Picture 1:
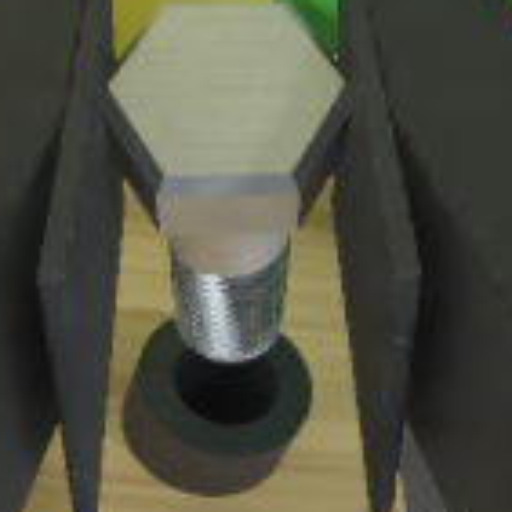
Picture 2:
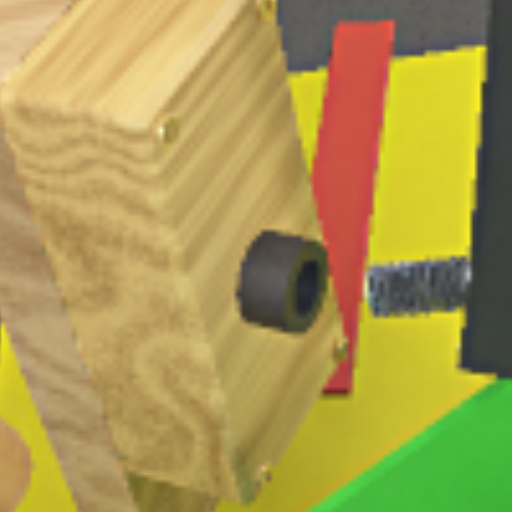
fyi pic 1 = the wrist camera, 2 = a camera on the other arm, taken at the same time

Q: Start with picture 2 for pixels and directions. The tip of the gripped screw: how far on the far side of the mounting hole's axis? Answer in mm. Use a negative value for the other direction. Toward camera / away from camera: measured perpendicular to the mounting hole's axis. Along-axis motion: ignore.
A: 1.5
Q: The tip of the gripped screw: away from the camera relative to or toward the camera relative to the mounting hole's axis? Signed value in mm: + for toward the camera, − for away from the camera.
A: -1.5
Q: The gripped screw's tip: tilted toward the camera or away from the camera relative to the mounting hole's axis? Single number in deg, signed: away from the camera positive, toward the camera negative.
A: -2
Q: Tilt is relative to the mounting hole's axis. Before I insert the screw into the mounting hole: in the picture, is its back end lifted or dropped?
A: Lifted
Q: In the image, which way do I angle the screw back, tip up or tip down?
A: Tip up
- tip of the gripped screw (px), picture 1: (230, 314)
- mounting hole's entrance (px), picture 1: (226, 379)
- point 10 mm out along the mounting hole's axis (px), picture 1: (250, 328)
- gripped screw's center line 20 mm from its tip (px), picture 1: (228, 213)
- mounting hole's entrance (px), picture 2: (307, 287)
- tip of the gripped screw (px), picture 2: (374, 291)
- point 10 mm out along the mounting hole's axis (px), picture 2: (357, 299)
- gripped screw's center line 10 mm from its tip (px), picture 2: (427, 286)
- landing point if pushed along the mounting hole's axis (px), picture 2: (312, 277)
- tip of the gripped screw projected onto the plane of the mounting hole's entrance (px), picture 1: (201, 379)
